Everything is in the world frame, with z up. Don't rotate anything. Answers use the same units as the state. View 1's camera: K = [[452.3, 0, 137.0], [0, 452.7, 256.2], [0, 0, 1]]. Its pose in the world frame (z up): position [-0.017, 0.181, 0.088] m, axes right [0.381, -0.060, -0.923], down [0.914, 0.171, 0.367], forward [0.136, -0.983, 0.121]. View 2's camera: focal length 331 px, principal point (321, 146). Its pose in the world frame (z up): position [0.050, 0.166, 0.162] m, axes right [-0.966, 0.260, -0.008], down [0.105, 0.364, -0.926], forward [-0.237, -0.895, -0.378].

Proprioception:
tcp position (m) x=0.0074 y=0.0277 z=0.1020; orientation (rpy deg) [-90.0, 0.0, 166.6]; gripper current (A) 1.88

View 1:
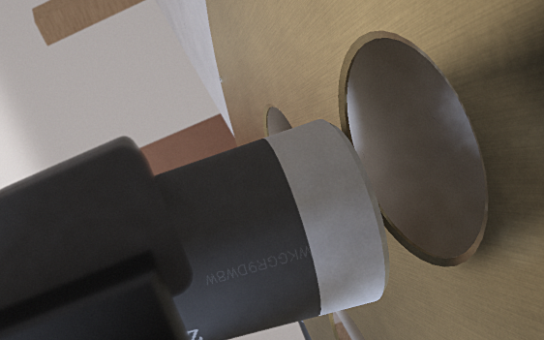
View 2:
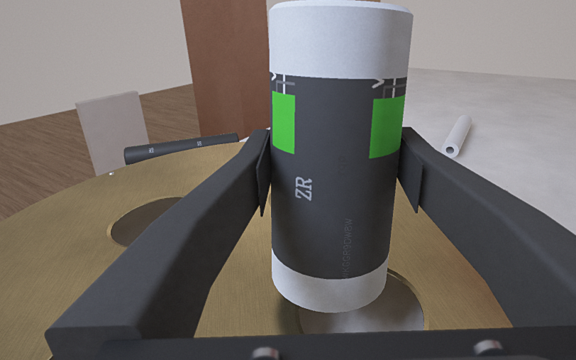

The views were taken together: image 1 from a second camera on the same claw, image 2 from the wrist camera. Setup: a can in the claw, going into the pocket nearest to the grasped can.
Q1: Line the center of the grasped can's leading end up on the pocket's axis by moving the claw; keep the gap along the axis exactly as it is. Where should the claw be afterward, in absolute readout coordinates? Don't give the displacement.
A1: x=-0.0045 y=0.0420 z=0.1020
